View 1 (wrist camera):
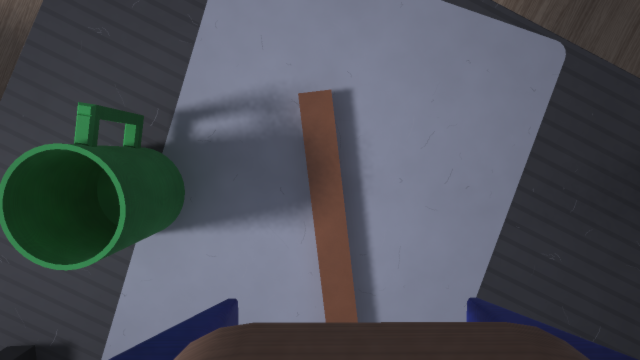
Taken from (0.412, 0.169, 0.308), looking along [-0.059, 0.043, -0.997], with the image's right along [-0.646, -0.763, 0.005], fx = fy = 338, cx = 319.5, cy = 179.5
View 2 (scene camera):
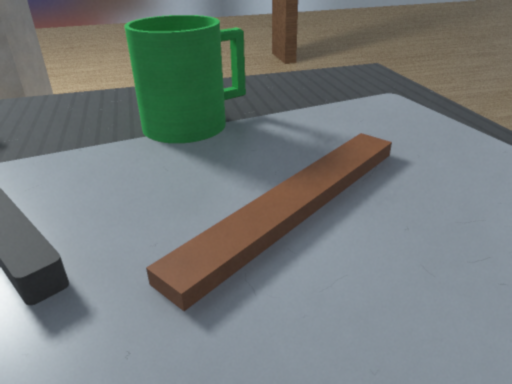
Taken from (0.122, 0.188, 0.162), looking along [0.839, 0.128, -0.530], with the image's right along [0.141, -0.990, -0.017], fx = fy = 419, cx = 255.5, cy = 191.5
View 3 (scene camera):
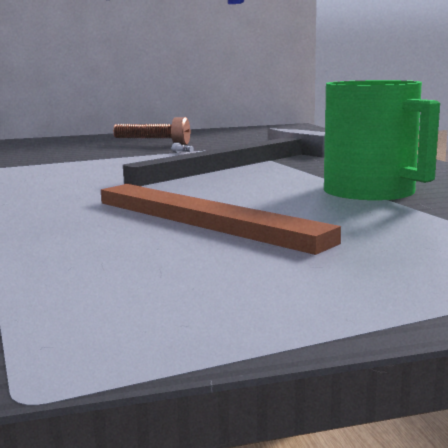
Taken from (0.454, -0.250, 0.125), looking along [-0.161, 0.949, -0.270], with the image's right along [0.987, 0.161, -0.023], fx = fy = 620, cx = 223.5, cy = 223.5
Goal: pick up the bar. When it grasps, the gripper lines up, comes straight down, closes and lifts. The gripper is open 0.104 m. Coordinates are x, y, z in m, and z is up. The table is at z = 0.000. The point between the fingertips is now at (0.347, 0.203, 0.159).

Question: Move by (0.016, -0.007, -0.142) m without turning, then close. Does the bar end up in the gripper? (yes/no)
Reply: no

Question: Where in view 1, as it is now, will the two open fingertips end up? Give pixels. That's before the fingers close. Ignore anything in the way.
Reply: (271, 218) and (390, 218)

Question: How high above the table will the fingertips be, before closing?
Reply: 0.017 m

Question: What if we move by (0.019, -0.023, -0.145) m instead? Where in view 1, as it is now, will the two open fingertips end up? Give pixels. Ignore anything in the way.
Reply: (282, 203) and (401, 203)

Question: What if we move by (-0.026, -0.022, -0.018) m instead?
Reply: (312, 306) and (516, 305)

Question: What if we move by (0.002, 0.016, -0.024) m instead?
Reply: (223, 308) and (420, 307)

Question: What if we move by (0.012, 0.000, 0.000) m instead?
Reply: (220, 292) and (449, 292)
